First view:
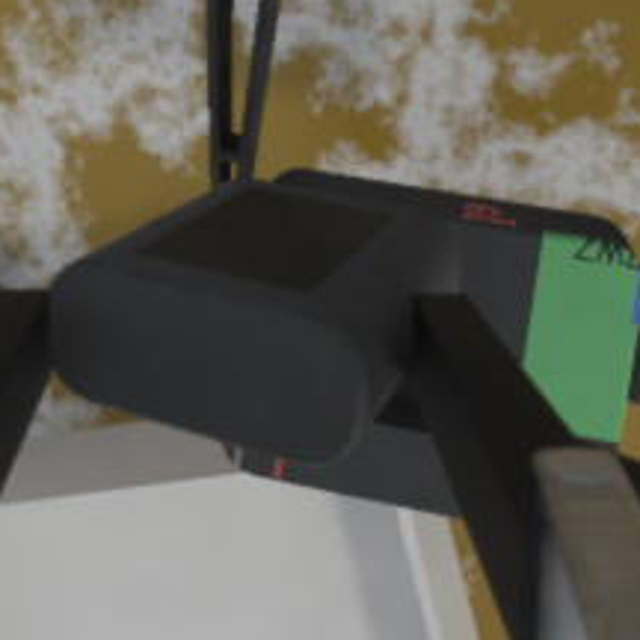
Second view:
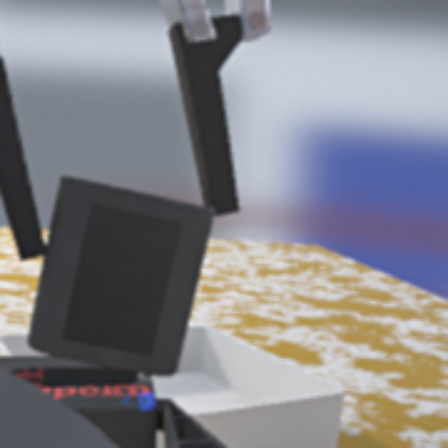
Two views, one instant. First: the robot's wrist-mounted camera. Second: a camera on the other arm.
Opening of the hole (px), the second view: (70, 376)
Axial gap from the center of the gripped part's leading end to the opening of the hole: 12.8 mm
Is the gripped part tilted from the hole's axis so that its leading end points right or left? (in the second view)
Left
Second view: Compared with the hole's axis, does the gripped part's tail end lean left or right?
Right
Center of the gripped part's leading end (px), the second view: (101, 357)
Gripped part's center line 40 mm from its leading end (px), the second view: (135, 206)
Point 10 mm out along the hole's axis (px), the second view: (69, 344)
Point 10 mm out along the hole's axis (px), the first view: (376, 395)
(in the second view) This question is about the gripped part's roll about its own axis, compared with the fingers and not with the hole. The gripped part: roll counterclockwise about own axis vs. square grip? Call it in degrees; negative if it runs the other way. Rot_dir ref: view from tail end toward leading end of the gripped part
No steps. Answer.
-3
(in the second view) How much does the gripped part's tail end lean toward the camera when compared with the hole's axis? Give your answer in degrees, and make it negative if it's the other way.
-1
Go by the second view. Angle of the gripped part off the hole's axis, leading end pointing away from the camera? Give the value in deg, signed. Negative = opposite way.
-1
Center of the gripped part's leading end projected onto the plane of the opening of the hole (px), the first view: (338, 224)
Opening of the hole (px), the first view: (381, 367)
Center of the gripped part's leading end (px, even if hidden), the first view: (328, 248)
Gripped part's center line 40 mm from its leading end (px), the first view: (207, 348)
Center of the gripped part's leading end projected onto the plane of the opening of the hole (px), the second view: (102, 403)
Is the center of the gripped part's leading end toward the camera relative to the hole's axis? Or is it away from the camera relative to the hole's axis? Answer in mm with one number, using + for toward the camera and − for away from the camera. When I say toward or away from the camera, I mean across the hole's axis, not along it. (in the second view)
+22.7
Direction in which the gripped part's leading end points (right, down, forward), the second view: [-0.22, 0.97, 0.14]
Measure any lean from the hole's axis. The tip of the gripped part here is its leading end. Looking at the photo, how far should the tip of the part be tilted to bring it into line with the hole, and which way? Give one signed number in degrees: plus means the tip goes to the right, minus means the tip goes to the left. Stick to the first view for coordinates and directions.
-13°
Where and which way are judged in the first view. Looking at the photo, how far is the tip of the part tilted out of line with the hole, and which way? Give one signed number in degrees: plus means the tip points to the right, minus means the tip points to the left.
13°
